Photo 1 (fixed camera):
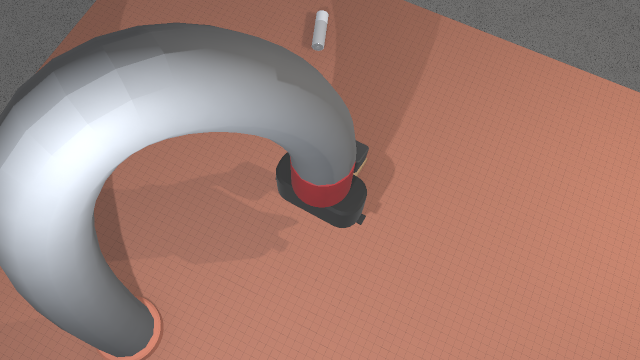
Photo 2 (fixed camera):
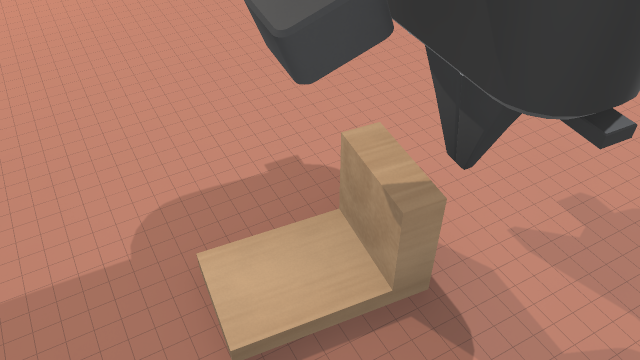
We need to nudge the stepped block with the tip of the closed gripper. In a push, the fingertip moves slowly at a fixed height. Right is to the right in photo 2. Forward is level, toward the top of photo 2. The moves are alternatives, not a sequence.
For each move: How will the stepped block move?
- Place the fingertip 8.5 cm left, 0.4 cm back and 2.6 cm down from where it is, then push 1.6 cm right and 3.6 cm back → It slides, and turns counterclockwise by about 30° (seen from above).
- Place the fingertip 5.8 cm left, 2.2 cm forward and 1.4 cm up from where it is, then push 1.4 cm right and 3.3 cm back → It slides, and turns clockwise by about 15° (seen from above).
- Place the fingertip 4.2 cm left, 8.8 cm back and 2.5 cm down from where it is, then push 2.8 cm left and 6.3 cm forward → It slides, and turns clockwise by about 45° (seen from above).
